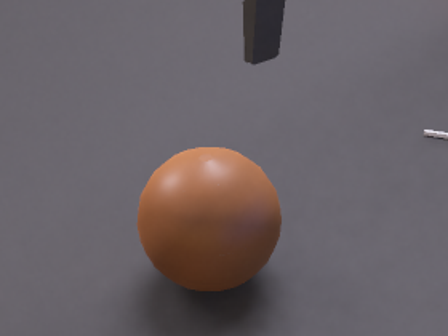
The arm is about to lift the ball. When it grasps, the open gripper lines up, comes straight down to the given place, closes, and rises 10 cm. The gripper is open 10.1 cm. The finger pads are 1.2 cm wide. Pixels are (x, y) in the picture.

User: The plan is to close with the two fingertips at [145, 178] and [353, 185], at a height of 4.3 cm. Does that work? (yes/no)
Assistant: no
